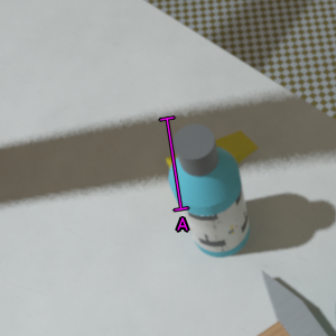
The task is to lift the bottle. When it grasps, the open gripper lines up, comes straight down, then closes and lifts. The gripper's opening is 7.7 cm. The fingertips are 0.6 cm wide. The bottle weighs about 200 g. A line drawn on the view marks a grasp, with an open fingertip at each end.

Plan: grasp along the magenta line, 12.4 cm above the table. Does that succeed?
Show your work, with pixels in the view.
Open fingertips: [167, 118] and [181, 209]
Way in: clear.
The fingers overlap it by 0.1 cm from their tips.
They only catch its edge, so the first finger pushes it aside.
Answer: No.
